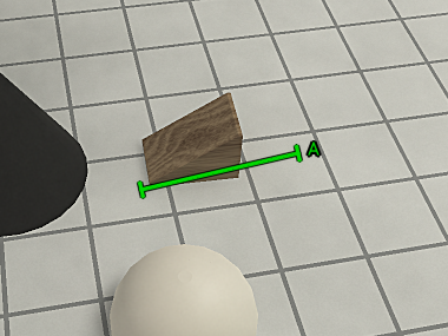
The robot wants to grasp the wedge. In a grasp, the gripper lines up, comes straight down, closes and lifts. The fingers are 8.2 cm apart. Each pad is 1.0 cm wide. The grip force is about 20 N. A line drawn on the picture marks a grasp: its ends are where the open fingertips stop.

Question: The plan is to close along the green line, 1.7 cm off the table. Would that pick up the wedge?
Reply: No.
